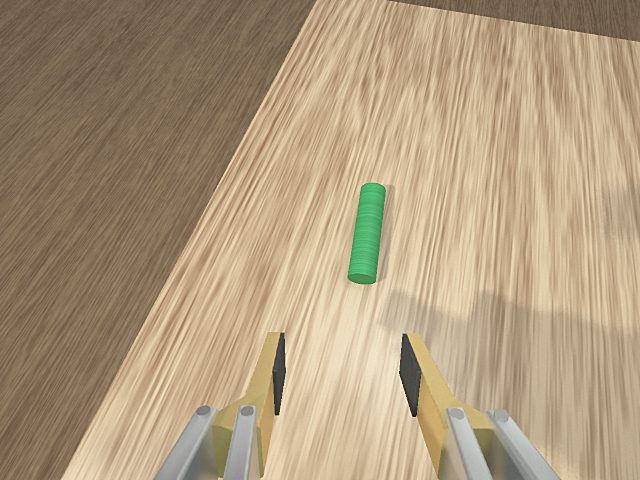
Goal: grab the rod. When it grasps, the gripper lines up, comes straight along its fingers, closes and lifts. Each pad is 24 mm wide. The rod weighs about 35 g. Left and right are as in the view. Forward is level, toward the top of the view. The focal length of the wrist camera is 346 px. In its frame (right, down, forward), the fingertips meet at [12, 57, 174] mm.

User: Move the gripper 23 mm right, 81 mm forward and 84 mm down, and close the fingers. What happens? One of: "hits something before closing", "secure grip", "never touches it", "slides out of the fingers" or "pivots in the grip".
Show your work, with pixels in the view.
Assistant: Open fingertips: [327, 267] and [397, 267]
Their height above the table: 15 mm
Way in: clear.
The fingers overlap it by 12 mm from their tips.
Width at the pads: 24 mm
Once gripped, the pads press on it about 5° from head-on.
Weight: about 35 g
Center of mass: [367, 231]
The pads can hold that.
Answer: secure grip

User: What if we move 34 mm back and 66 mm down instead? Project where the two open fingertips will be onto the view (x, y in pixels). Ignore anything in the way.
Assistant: [292, 426] and [385, 427]

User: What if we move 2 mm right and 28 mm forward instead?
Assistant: [290, 299] and [398, 299]
